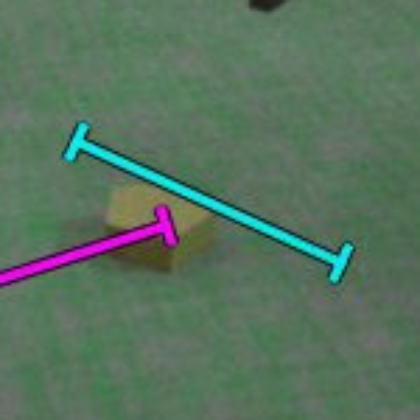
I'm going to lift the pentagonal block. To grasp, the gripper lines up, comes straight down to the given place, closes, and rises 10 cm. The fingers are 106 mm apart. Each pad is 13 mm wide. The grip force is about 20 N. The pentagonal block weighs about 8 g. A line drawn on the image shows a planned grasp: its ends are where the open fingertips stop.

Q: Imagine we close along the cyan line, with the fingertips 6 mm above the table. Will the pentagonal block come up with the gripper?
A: No
